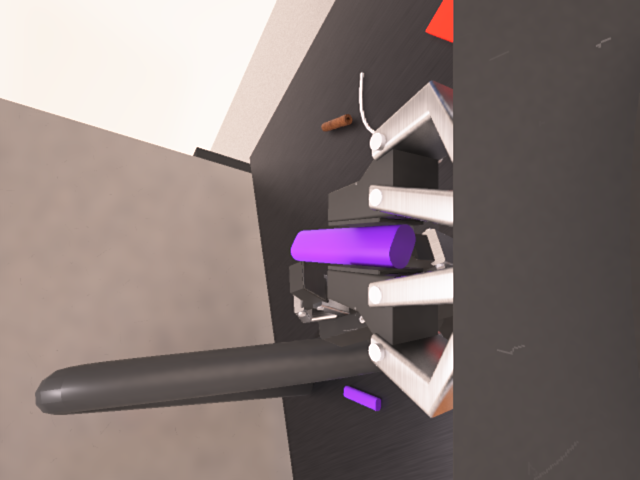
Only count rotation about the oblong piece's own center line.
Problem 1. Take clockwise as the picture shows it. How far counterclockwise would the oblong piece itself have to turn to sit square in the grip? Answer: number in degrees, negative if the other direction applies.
27
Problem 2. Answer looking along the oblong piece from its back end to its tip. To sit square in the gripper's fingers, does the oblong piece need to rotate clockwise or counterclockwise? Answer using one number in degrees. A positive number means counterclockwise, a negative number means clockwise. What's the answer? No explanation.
27
